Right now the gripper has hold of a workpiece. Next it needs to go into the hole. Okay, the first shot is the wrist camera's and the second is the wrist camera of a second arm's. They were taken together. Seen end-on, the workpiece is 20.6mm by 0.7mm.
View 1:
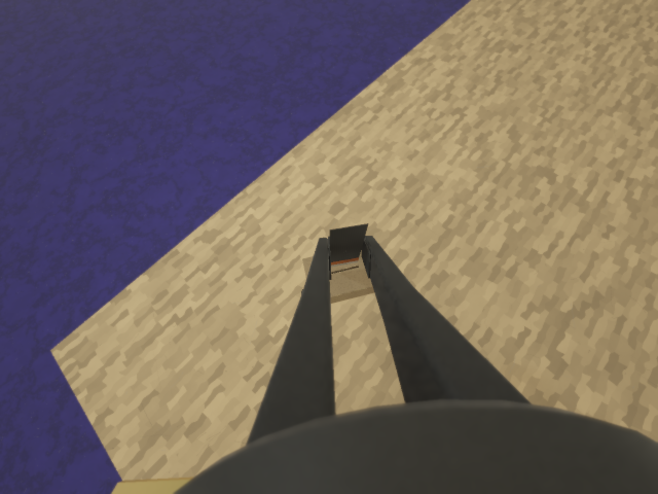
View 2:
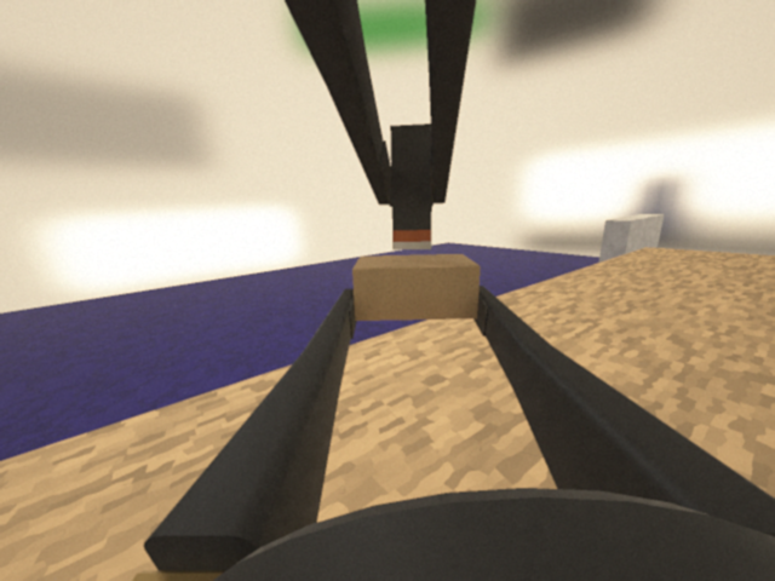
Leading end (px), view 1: [344, 264]
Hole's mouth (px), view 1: [345, 269]
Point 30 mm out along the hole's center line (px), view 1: [347, 255]
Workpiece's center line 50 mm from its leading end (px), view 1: [347, 234]
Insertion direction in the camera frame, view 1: [0.01, 0.39, 0.92]
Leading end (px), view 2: [411, 249]
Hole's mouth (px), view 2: [412, 260]
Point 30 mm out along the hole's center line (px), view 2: [413, 200]
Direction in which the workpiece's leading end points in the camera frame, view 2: [0.03, 0.96, 0.28]
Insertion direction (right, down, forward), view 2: [0.02, 0.96, 0.28]
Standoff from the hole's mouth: 5 mm
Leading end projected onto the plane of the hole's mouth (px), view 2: [411, 259]
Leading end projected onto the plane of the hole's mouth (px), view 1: [343, 266]
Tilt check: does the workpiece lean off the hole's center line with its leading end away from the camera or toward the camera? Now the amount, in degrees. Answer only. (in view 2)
0°
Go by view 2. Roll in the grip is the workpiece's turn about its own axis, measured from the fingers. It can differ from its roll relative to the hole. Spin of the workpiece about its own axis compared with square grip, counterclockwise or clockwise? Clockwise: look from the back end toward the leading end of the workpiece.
Counterclockwise
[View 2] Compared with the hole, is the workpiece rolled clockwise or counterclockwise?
Clockwise
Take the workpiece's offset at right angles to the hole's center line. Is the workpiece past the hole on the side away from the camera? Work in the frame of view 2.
Yes
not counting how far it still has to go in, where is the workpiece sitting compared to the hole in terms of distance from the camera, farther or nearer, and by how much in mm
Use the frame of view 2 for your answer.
farther, 3 mm
